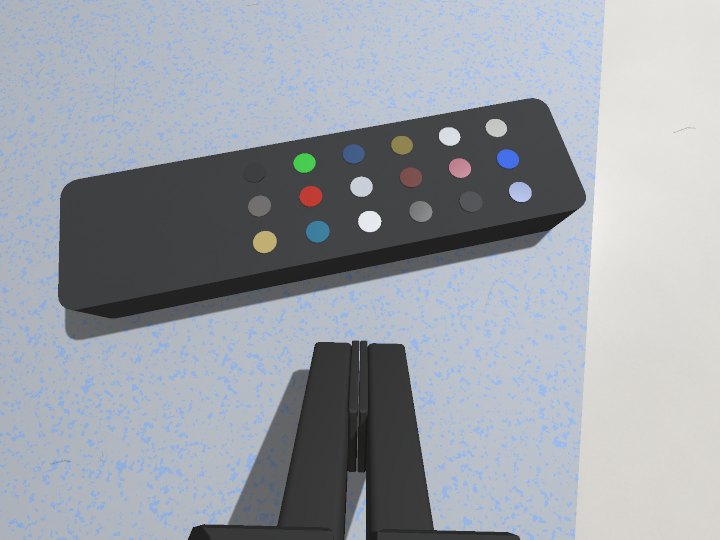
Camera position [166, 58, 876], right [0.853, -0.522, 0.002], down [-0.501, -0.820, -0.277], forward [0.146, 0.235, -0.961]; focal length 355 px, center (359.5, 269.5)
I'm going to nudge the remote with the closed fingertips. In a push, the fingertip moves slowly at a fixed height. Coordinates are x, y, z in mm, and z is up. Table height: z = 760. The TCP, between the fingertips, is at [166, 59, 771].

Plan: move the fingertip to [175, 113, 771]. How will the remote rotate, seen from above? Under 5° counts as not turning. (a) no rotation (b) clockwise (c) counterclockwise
b

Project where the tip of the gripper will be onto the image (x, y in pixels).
[296, 208]

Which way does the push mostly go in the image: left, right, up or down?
up

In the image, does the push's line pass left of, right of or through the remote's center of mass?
Left of it
